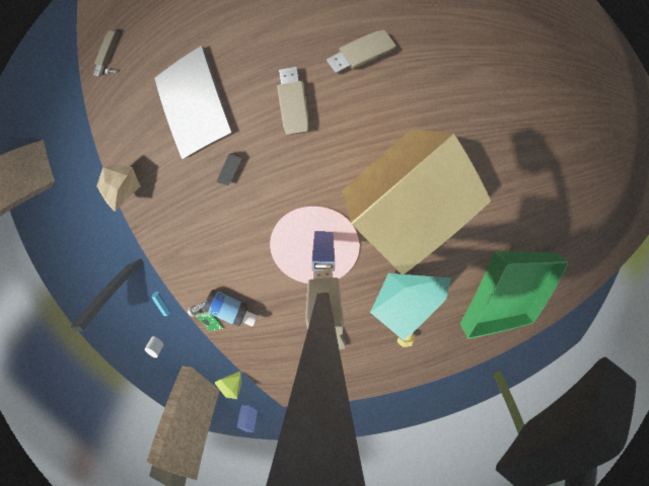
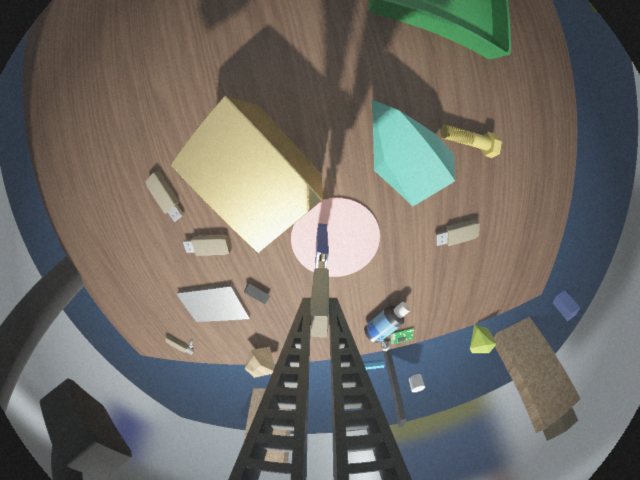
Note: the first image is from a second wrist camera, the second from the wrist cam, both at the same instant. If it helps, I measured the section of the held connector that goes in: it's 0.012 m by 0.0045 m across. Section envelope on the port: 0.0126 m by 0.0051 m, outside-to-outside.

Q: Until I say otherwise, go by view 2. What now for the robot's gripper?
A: Turn the held connector 6° clockwise, as seen from its rear end. Then push it straight in.
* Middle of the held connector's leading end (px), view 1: (323, 272)
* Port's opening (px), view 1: (323, 266)
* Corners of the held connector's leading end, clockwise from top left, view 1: (313, 270), (332, 268), (332, 274), (314, 276)
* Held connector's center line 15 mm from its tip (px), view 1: (323, 286)
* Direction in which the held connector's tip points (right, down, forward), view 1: [-0.02, -0.45, 0.89]
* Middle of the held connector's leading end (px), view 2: (321, 268)
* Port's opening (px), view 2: (321, 262)
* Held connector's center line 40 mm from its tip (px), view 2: (319, 313)
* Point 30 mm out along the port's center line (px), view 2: (322, 292)
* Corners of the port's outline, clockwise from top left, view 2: (319, 254), (326, 254), (324, 270), (317, 269)
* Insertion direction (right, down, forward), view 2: [0.00, -0.48, 0.88]
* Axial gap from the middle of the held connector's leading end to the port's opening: 6.8 mm
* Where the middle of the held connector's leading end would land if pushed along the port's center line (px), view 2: (321, 262)
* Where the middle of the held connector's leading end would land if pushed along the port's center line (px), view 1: (323, 266)
